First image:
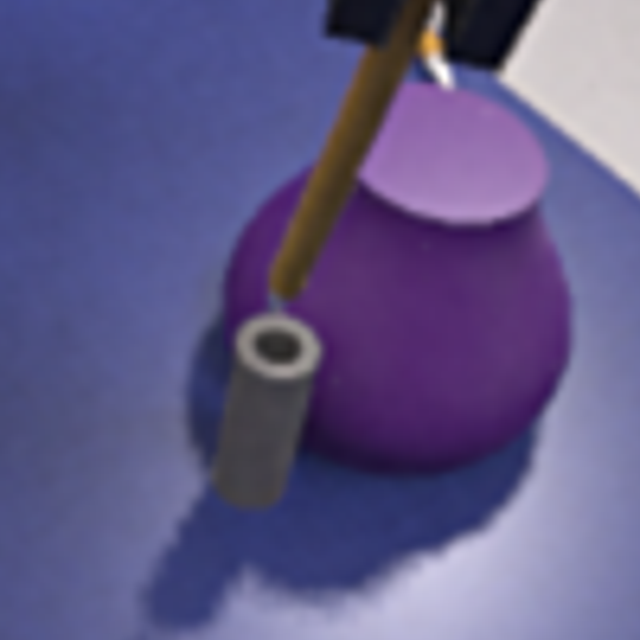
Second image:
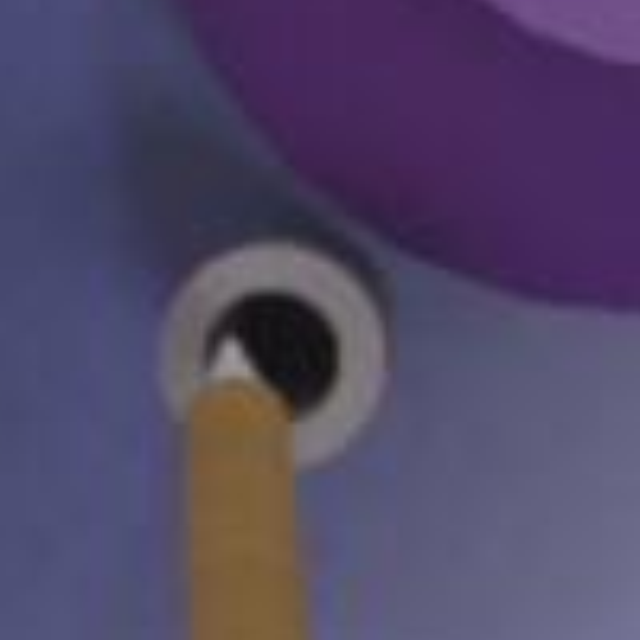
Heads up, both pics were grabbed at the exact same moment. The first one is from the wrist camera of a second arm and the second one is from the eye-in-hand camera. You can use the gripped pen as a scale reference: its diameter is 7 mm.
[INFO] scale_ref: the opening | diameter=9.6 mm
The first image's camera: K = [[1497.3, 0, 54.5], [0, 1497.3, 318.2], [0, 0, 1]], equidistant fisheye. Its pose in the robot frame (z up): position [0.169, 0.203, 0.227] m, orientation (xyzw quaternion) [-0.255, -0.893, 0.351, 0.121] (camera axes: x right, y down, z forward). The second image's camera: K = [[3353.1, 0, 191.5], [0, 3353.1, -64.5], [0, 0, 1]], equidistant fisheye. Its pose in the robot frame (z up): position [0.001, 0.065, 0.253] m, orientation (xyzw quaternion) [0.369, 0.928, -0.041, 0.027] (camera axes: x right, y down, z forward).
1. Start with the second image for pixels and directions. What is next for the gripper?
Tilt the gripped pen's tail end 5° to the left and 18° toward the top of the picture, pivoting on its leading end. Shift the gripped pen 2.4 mm to the right and 1.4 mm toward the bottom of the picture. Then slide it straight in.
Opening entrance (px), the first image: (278, 346)
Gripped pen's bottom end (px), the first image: (271, 314)
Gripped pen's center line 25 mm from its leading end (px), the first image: (298, 255)
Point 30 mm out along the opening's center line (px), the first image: (302, 232)
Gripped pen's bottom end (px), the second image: (230, 344)
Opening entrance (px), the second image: (271, 358)
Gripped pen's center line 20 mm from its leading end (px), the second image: (236, 464)
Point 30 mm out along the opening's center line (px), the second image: (243, 392)
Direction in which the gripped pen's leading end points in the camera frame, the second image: [-0.01, -0.26, 0.96]
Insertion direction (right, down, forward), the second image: [0.08, 0.06, 1.00]
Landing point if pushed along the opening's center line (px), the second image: (236, 338)
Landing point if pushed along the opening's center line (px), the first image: (266, 339)
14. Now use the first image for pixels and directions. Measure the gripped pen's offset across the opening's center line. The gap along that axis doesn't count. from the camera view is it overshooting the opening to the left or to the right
to the left
